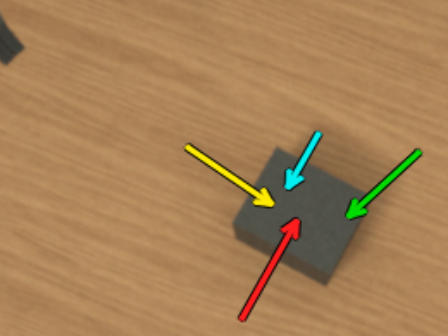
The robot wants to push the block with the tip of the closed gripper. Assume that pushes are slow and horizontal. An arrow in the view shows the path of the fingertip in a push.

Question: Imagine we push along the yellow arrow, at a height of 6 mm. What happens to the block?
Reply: It slides along with almost no turn.
